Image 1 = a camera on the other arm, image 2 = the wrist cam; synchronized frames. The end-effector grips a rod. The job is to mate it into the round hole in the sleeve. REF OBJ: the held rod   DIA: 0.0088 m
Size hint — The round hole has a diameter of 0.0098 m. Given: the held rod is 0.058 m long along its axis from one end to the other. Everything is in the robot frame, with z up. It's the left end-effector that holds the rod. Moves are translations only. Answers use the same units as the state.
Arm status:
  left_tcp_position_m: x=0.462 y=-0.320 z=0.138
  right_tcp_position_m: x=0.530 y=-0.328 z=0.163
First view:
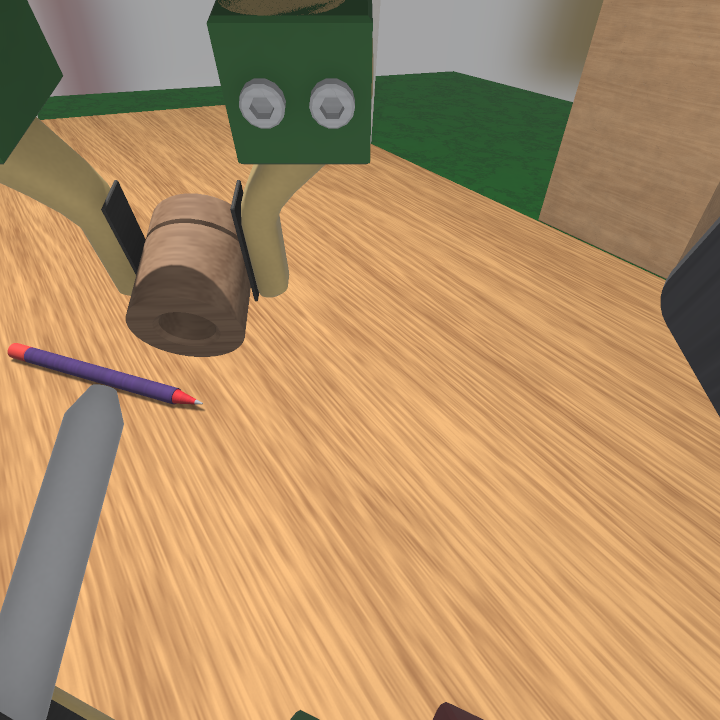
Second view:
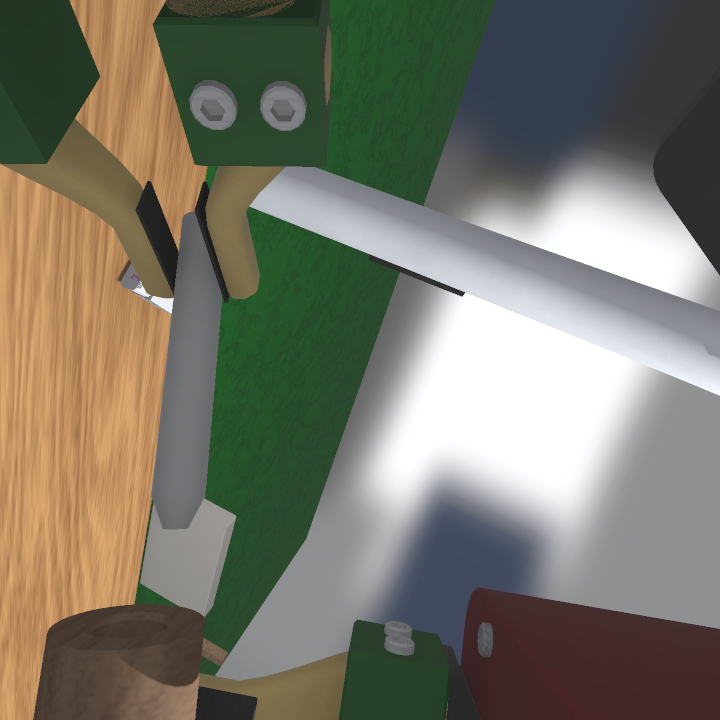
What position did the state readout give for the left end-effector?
x=0.462 y=-0.320 z=0.138
